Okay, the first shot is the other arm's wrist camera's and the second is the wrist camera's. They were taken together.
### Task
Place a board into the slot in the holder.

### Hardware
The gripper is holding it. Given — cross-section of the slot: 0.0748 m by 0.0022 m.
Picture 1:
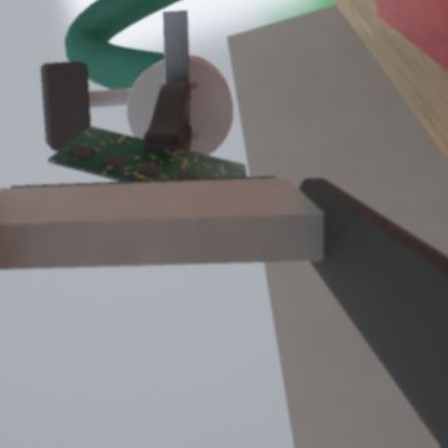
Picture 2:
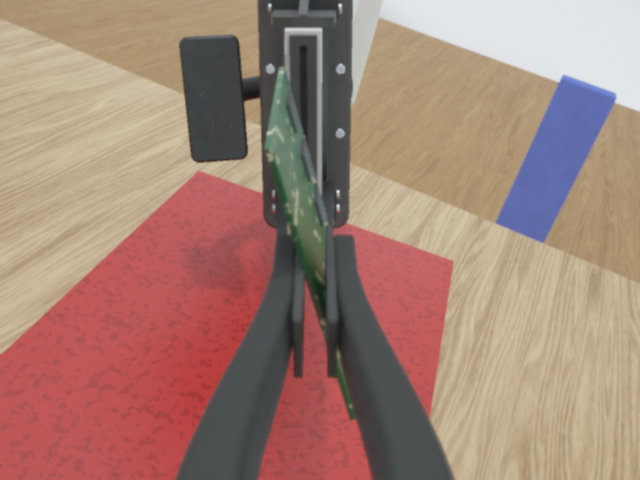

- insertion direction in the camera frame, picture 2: [-0.01, -0.33, 0.94]
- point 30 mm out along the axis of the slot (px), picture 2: [303, 188]
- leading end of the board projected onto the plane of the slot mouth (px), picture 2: [315, 169]
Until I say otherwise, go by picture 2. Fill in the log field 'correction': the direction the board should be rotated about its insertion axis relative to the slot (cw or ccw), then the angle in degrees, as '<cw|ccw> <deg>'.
cw 15
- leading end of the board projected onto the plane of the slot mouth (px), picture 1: [148, 205]
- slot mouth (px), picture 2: [303, 164]
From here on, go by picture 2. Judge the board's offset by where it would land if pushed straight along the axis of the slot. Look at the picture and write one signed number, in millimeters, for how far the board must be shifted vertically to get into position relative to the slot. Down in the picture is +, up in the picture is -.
-1.8 mm
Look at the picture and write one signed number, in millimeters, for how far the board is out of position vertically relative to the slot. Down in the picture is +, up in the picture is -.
+1.8 mm
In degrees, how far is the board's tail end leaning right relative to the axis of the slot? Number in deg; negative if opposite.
0
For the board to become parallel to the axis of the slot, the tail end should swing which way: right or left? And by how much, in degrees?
0°
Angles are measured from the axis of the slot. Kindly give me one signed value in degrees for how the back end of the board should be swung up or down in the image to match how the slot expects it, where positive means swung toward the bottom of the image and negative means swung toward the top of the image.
-10°
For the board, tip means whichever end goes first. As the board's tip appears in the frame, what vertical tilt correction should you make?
Tip tilted down
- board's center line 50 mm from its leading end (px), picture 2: [315, 271]
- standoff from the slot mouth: 19.4 mm
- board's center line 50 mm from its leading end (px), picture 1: [162, 152]
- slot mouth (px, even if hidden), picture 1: [142, 194]
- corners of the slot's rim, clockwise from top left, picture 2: [299, 50], [306, 50], [307, 267], [301, 267]
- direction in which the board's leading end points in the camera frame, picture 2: [-0.01, -0.48, 0.88]
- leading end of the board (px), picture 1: [146, 186]
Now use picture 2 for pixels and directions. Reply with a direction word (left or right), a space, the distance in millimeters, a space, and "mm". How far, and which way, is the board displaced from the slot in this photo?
right 3.7 mm
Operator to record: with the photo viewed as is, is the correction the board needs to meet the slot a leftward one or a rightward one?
Leftward
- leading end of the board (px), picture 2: [315, 184]
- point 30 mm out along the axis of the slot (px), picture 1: [140, 168]
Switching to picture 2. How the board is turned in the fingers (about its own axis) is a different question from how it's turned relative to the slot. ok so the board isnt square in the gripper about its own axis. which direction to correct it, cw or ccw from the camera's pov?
cw
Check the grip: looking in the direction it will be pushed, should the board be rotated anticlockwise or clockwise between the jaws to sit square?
It should be rotated clockwise between the jaws.
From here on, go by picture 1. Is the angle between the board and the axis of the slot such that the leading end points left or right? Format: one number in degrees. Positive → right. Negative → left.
-10
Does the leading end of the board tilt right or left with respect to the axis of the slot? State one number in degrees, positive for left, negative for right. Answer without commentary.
10
